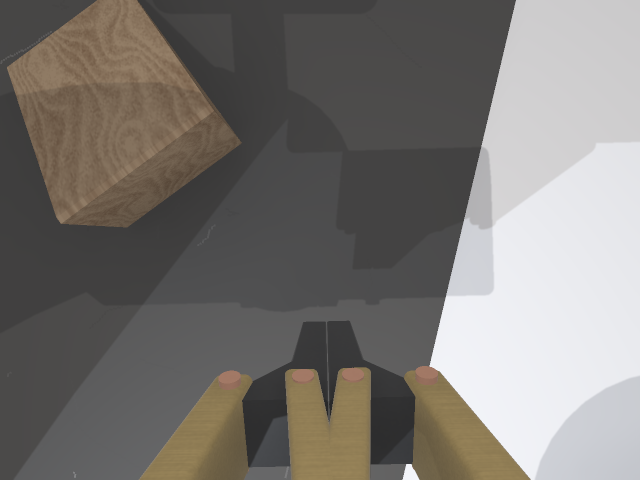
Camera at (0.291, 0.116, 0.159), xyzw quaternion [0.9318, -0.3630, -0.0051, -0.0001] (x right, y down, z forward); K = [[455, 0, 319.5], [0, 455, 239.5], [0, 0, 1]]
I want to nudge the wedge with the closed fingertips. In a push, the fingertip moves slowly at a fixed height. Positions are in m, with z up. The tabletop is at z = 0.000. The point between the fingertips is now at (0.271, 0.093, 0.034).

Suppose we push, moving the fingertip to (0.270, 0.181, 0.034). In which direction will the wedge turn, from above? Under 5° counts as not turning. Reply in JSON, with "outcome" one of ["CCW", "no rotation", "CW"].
{"outcome": "no rotation"}

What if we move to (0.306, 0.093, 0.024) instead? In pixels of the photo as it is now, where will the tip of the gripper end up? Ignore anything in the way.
(414, 260)

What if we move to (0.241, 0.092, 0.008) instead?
(262, 391)

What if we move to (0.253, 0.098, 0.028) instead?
(269, 370)

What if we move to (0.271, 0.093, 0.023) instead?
(327, 339)

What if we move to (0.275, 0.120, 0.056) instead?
(259, 269)

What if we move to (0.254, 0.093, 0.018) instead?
(286, 373)
